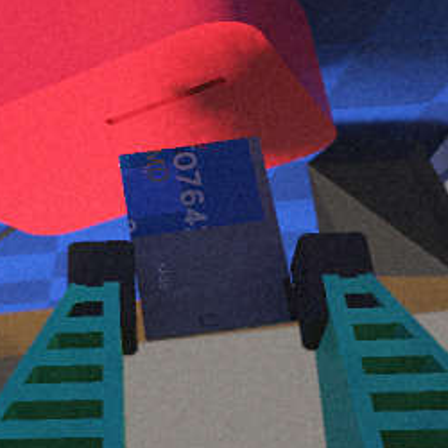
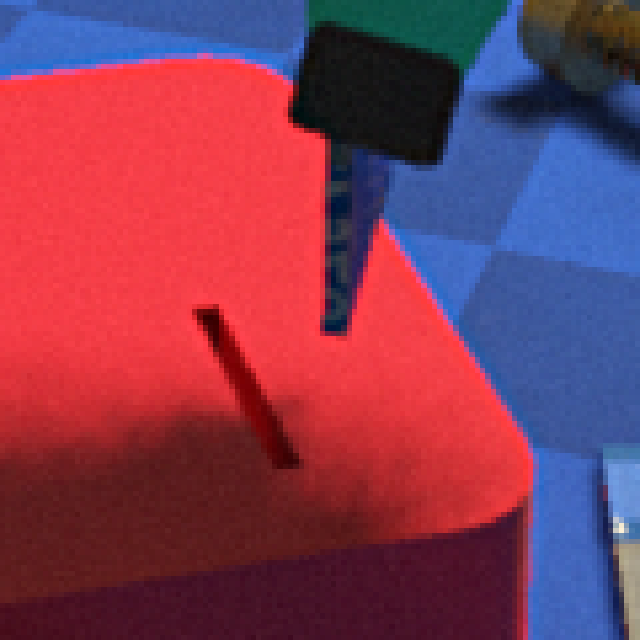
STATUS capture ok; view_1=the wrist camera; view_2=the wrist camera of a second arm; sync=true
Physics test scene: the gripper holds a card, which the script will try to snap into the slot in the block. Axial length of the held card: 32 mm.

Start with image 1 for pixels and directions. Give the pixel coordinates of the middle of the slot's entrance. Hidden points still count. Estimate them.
(164, 101)
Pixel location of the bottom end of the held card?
(188, 147)
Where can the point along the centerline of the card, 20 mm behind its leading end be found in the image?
(208, 258)
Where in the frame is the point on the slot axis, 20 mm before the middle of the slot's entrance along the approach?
(181, 200)
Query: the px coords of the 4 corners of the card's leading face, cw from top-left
(118, 154), (258, 135), (257, 140), (118, 159)
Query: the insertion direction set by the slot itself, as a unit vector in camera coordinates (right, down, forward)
[-0.12, -0.92, 0.38]
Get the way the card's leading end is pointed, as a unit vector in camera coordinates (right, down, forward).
[-0.12, -0.92, 0.38]
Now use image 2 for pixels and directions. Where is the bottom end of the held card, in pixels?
(357, 257)
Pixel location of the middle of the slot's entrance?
(244, 384)
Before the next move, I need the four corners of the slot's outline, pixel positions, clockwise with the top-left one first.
(190, 308), (217, 304), (303, 466), (274, 471)
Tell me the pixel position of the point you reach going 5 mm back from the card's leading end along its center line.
(358, 203)
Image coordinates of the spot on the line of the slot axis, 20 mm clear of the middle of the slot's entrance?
(247, 171)
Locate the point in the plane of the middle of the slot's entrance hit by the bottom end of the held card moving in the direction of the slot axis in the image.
(353, 409)
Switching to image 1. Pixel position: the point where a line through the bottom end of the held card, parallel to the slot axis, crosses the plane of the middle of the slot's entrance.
(174, 75)
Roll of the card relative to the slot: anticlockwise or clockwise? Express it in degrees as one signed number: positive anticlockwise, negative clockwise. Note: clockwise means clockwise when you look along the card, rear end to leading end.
-27
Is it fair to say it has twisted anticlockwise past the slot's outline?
No
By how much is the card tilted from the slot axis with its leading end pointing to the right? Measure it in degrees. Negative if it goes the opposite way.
0
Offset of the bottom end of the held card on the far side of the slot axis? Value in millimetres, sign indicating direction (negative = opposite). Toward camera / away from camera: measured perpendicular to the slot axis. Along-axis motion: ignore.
-9.1
